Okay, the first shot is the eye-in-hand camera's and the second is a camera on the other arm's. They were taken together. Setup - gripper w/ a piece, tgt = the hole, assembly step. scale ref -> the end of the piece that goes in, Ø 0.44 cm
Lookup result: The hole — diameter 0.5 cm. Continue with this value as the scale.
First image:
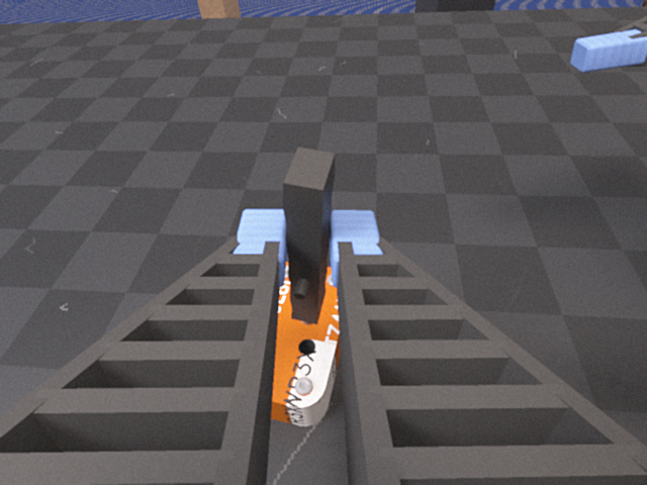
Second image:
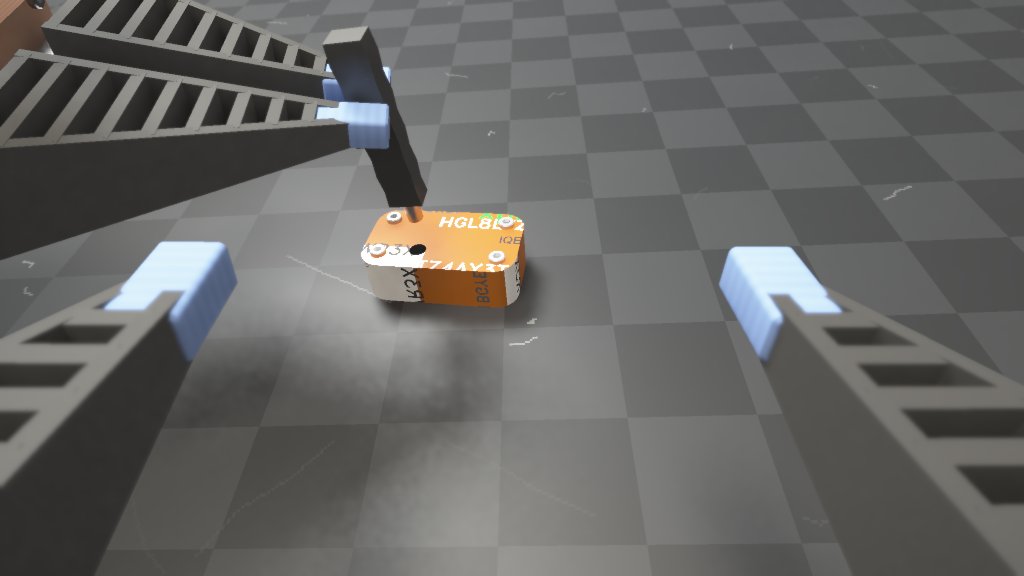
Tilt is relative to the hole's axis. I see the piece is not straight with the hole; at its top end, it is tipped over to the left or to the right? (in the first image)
It is tipped to the right.
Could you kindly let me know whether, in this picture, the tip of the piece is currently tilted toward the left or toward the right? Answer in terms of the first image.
The tip is tilted toward the left.
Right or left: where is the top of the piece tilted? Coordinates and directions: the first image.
right
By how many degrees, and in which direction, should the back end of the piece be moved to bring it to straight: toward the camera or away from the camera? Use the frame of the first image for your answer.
6.9°, away from the camera
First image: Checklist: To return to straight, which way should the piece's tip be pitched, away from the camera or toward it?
The tip should be pitched 6.9° toward the camera.
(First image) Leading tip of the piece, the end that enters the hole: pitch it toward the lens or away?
Toward the lens
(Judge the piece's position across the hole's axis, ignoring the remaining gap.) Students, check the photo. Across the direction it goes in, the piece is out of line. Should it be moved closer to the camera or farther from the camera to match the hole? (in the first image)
Closer
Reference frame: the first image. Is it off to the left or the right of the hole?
right
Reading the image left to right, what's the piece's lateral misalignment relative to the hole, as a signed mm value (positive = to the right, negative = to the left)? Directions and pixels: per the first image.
+1.8 mm
